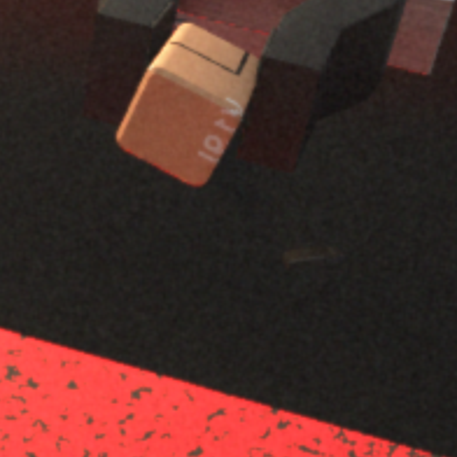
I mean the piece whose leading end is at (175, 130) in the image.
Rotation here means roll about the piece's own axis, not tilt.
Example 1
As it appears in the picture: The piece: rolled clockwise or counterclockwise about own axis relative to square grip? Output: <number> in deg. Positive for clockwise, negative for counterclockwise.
14
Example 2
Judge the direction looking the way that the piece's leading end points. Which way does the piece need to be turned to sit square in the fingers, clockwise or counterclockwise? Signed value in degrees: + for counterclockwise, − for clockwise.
-14
